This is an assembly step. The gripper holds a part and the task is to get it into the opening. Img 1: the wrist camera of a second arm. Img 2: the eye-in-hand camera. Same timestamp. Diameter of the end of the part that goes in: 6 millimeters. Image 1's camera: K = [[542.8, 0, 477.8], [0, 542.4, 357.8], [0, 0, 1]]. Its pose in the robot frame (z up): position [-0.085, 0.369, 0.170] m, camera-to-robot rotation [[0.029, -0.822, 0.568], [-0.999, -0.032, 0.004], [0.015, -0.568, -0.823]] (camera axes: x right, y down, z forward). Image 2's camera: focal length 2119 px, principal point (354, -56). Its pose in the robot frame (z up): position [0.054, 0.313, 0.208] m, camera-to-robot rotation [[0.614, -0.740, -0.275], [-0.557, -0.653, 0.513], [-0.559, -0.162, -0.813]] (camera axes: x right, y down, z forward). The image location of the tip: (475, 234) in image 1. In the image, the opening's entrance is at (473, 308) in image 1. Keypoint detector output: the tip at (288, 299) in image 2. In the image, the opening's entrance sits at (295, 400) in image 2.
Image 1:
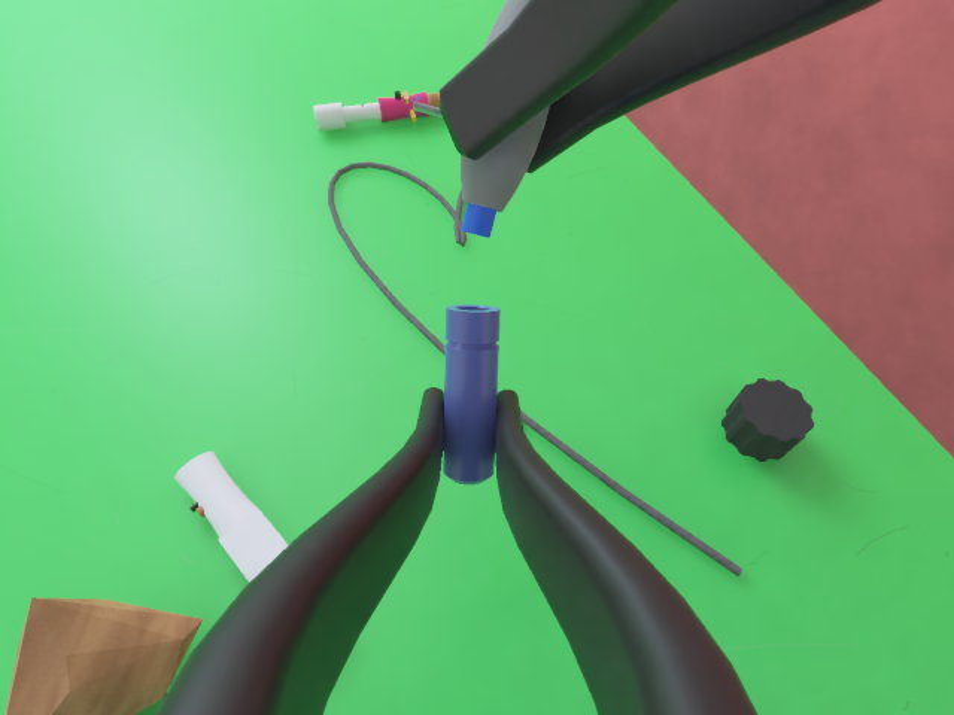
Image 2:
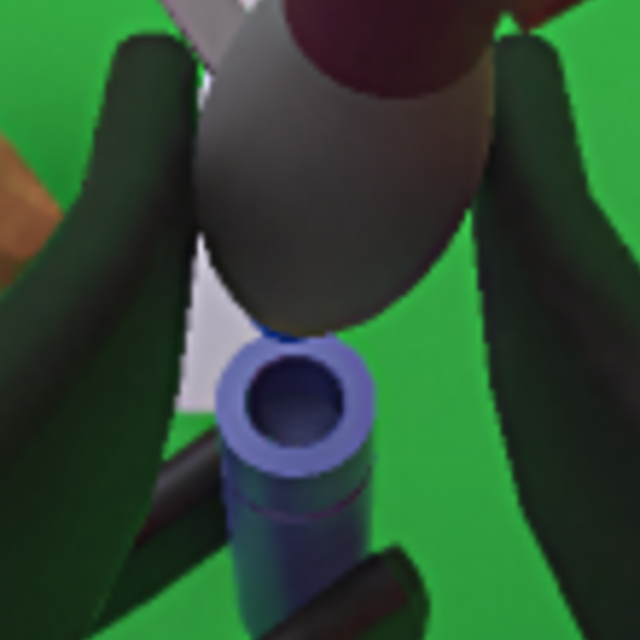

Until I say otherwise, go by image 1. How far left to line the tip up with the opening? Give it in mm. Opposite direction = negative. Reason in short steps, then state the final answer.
Tip at (475, 234), opening at (473, 308)
Gap along the axis ≈ 14.9 mm
Pushed straight in, it lands at (473, 308)
Its miss has a component of 0.1 px right
Scale that way ≈ 4.83 px/mm
Offset = 0.1 / 4.83 = 0.0 mm
So: 0.0
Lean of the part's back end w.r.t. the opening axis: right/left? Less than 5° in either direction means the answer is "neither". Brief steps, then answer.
Tip at (475, 234)
10 mm back along its center line: (488, 184)
If it were straight, that would be at (476, 182)
The difference has a component of 11.4 px right
At about 5.08 px/mm, that's 11.4 / 5.08 = 2.2 mm
Its back end leans asin(2.2 / 10) = 13° that way, so its tip points left
So: right
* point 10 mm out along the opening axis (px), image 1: (474, 259)
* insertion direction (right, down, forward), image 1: [-0.03, 0.97, 0.22]
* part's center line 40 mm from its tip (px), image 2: (375, 39)
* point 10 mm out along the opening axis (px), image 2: (292, 333)
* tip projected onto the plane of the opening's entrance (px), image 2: (293, 402)
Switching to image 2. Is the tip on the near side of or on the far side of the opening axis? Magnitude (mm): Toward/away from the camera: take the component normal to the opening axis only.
near side, 0.1 mm
